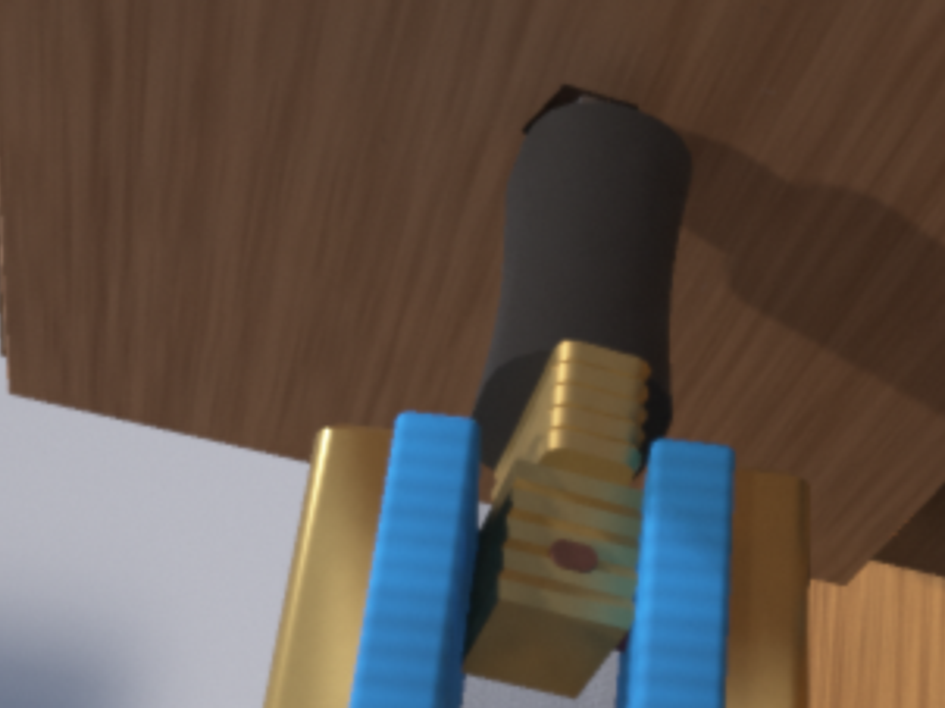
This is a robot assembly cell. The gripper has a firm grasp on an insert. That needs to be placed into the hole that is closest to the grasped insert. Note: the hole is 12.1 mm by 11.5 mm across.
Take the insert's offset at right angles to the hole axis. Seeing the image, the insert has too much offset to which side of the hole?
The right
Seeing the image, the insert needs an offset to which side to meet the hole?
The left
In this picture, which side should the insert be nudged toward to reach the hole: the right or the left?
It should be nudged toward the left.
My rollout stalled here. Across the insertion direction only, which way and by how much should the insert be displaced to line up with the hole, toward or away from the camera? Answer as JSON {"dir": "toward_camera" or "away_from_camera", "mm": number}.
{"dir": "away_from_camera", "mm": 2}
